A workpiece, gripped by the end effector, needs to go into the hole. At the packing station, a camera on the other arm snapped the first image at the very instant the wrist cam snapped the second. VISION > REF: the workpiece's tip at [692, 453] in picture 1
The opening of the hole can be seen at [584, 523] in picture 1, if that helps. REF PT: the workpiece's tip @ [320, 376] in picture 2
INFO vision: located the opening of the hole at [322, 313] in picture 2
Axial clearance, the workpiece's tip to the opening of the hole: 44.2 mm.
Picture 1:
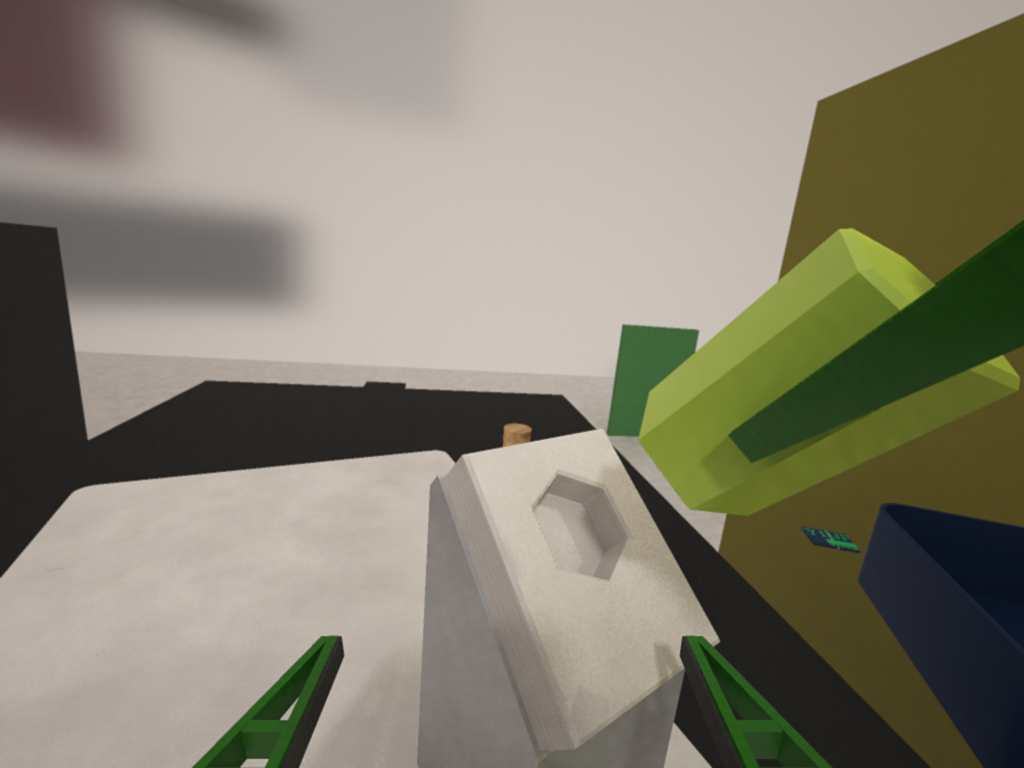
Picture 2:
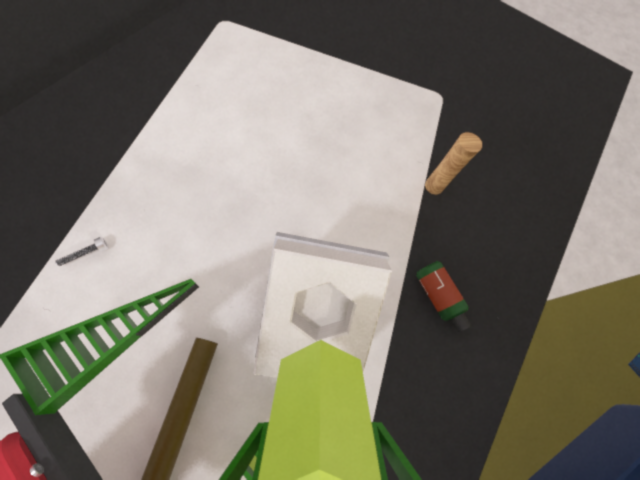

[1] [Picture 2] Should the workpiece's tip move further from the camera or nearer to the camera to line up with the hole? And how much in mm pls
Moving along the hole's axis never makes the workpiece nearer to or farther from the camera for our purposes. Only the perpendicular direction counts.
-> 0.3 mm nearer
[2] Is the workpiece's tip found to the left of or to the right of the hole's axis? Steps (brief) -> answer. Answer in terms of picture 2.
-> Leading end at [320, 376], hole at [322, 313]
Gap along the axis ≈ 44.2 mm
Pushed straight in, it lands at [320, 314]
Its miss has a component of 1.9 px to the left
Scale that way ≈ 2.03 px/mm
Offset = 1.9 / 2.03 = 0.9 mm
Answer: left
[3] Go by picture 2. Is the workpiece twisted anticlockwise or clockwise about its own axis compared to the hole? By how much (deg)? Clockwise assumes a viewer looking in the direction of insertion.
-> 11° anticlockwise
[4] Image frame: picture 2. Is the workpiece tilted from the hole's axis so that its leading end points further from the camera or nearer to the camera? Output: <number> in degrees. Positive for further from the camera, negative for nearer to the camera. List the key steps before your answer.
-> If it were straight, the workpiece would be seen about 40° from end-on
It's seen about 40° from end-on
Its tail end leans 40 - 40 = 0°
Answer: 0
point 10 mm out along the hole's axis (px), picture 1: [604, 509]
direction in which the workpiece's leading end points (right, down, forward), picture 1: [-0.44, 0.57, 0.69]
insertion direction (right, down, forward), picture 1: [-0.44, 0.58, 0.69]
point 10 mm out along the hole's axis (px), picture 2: [322, 324]
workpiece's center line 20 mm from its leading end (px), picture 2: [320, 421]
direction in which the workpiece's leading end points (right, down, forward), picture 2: [0.01, -0.30, 0.95]
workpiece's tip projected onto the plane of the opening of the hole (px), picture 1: [582, 525]
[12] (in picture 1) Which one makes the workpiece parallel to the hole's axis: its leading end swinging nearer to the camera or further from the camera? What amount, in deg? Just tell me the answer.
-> 0°
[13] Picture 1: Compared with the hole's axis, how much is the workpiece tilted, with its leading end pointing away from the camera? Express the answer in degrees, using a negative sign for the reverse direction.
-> 0
